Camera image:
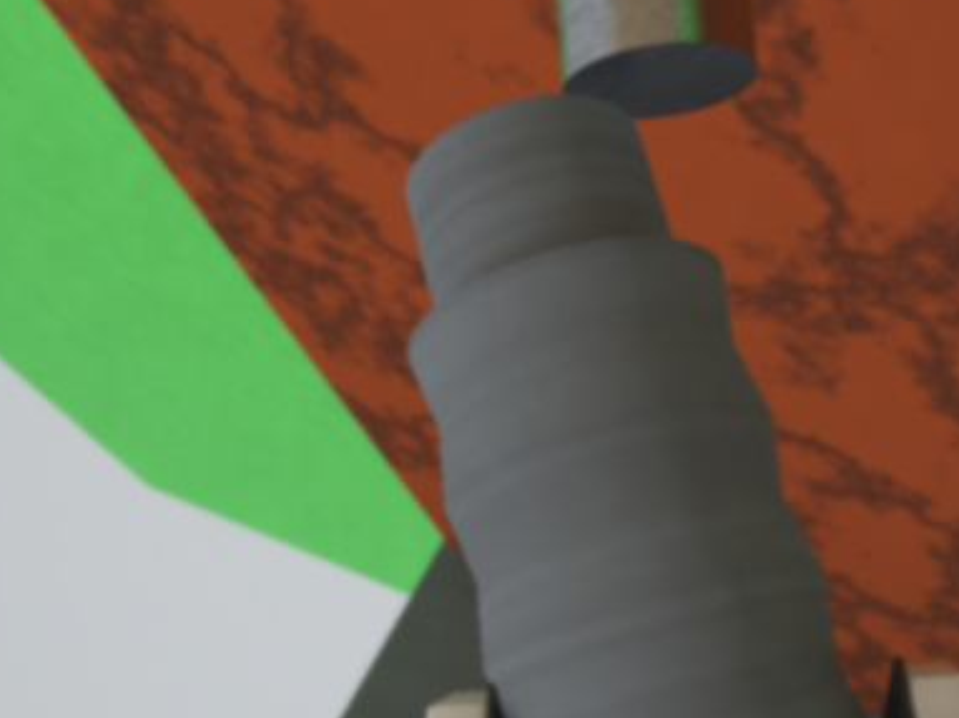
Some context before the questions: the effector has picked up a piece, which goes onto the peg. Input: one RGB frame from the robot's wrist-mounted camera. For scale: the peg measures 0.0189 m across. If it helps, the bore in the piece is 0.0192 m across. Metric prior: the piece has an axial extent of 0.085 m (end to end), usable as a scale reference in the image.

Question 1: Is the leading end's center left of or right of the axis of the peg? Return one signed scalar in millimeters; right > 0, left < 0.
-14
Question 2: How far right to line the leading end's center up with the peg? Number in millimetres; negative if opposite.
14
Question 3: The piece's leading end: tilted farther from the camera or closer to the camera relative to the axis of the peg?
farther
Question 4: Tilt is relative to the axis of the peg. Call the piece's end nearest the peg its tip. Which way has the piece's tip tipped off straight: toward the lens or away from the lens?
Away from the lens, by 13°.
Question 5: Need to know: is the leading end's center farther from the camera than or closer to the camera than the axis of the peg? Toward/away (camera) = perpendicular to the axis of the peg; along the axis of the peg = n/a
farther
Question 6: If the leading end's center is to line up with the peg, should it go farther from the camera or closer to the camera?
closer
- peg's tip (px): (659, 84)
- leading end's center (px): (523, 169)
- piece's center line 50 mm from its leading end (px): (662, 654)
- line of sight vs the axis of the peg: 69°
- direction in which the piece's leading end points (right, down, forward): [-0.26, -0.93, 0.26]
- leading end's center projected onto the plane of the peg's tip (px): (519, 112)
